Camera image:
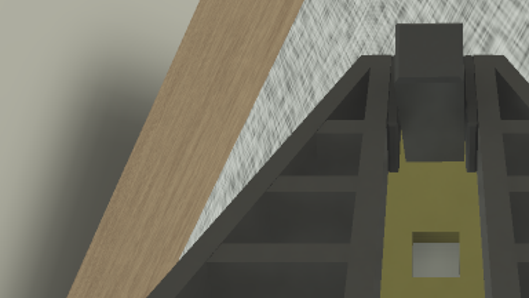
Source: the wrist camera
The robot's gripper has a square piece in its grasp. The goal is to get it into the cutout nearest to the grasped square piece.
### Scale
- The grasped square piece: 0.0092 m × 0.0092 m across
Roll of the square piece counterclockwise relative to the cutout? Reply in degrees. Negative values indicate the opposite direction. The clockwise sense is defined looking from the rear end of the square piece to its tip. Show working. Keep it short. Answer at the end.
Across its tip, its midline runs from (409, 137) to (459, 136)
Matched to the cutout, that would run from (409, 137) to (459, 136)
So it's rolled about 0°
Answer: 0
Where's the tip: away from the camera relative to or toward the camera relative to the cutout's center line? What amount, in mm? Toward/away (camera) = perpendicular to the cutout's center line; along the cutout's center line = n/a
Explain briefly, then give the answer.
Tip at (434, 136), cutout at (435, 254)
Gap along the axis ≈ 45.2 mm
Pushed straight in, it lands at (436, 250)
Its miss has a component of 3.2 px away from the camera
Scale that way ≈ 4.68 px/mm
Offset = 3.2 / 4.68 = 0.7 mm
Answer: away, 0.7 mm
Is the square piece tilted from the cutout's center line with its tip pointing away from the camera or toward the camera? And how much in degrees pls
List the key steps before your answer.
Tip at (434, 136)
20 mm back along its center line: (430, 79)
If it were straight, that would be at (433, 65)
The difference has a component of 13.1 px toward the camera
At about 5.79 px/mm, that's 13.1 / 5.79 = 2.3 mm
Its rear end leans asin(2.3 / 20) = 7° that way, so its tip points away from the camera
Answer: away, 7°
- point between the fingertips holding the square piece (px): (432, 78)
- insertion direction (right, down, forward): [0.01, 0.58, 0.81]
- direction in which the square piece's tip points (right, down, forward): [0.03, 0.49, 0.87]
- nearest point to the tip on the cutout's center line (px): (433, 140)
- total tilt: 7°
